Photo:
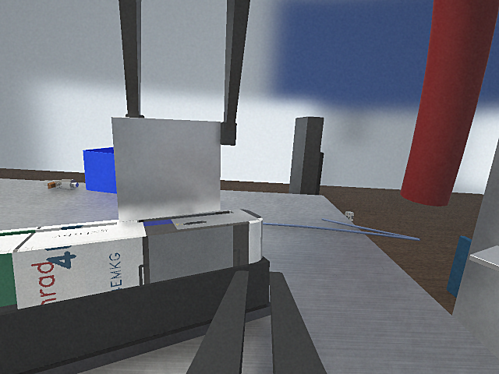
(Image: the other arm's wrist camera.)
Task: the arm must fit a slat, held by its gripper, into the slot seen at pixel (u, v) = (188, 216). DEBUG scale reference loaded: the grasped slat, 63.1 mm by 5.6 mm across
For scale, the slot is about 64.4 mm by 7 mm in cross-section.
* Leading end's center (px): (173, 214)
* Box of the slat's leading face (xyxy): [118, 208, 220, 222]
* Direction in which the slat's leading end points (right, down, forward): [-0.03, 0.98, 0.20]
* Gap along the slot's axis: 2.7 mm
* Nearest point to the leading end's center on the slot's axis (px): (188, 212)
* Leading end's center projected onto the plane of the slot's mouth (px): (173, 218)
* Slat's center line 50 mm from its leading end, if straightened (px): (171, 137)

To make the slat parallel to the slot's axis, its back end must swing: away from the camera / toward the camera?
Away

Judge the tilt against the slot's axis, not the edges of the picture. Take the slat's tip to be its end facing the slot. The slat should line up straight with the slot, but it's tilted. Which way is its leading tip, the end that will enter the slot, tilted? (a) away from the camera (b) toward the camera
a

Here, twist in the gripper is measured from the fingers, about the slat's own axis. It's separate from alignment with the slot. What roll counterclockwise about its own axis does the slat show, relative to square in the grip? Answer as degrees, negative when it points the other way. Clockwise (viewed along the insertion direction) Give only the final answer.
11

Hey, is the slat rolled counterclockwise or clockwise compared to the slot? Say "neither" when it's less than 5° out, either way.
neither

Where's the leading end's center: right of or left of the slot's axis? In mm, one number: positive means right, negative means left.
-10.0

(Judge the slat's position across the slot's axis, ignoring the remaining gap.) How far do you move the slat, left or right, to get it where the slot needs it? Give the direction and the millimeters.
10.0 mm right

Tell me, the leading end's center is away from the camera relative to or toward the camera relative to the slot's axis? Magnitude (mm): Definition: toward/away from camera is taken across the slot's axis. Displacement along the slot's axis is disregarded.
Unclear from this view: probably between 13.0 mm toward and 1.0 mm toward. I'd look again from closer, or from another side.
